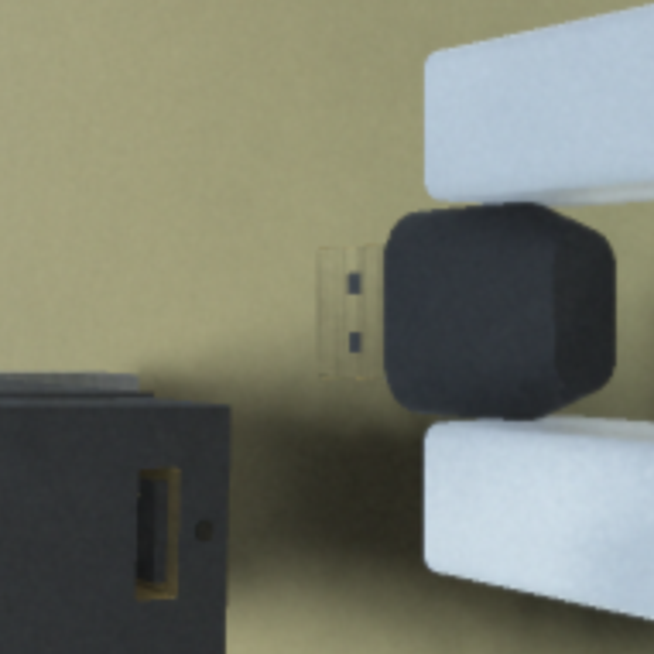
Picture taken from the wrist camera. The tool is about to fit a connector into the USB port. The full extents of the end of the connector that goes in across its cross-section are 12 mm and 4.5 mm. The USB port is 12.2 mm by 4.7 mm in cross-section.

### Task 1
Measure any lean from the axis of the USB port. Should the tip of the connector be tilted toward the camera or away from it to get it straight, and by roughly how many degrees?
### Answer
Toward the camera, 2.0°

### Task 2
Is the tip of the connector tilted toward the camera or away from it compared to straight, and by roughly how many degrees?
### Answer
Away from the camera, 2.0°

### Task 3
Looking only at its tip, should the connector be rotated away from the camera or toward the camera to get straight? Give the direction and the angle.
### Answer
Toward the camera, 2.0°

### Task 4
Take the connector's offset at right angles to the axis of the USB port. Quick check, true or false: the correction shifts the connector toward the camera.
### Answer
True

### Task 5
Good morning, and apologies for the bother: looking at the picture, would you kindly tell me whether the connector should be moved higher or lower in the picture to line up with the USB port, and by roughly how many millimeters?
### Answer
Lower, by 22 mm

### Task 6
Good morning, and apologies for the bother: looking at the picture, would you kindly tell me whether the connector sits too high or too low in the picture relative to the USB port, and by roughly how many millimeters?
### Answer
Too high, by 22 mm

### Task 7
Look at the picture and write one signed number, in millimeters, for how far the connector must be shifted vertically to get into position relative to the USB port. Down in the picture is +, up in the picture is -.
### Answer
+22 mm
